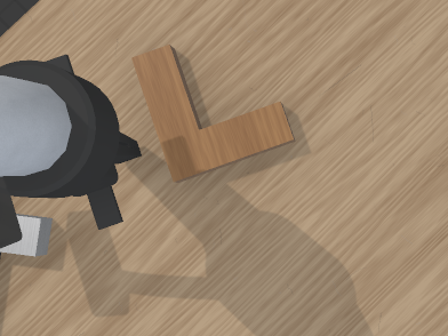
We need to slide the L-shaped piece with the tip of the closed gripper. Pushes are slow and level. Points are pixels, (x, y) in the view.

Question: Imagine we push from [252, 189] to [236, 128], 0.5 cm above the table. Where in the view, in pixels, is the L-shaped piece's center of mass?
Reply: [203, 122]

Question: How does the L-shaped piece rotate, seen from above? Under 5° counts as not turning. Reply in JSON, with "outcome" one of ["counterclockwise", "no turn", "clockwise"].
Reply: {"outcome": "counterclockwise"}
